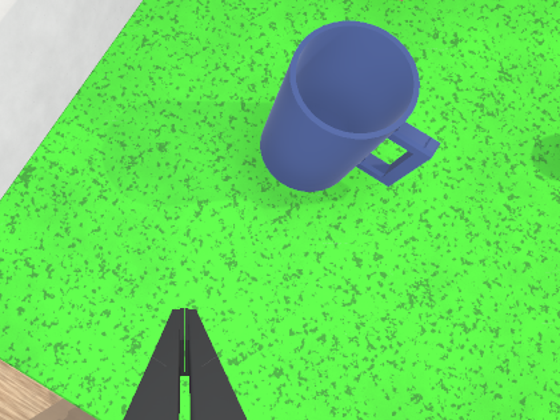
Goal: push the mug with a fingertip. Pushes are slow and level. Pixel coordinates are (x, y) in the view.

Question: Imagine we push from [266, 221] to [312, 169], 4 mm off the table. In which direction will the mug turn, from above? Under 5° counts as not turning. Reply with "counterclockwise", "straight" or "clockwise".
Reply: counterclockwise
